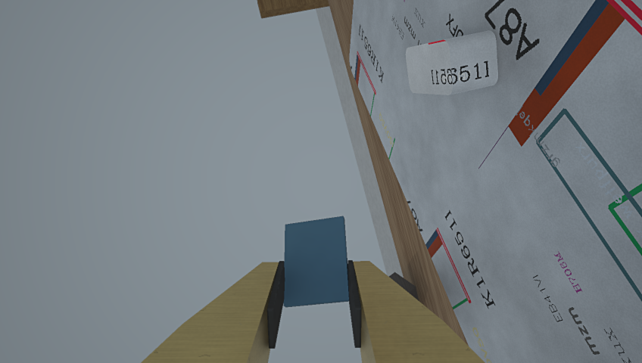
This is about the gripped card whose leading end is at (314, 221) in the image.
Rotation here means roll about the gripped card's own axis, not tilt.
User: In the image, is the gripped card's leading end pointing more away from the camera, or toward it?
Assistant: Away
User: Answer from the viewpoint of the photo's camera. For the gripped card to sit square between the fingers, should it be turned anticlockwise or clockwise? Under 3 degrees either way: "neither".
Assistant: Clockwise
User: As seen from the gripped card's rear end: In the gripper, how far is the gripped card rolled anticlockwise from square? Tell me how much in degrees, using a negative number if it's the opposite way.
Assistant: 15
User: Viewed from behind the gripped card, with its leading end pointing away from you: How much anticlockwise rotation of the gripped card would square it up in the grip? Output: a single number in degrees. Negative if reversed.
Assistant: -15
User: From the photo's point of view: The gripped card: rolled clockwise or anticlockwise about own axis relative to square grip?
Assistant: Anticlockwise
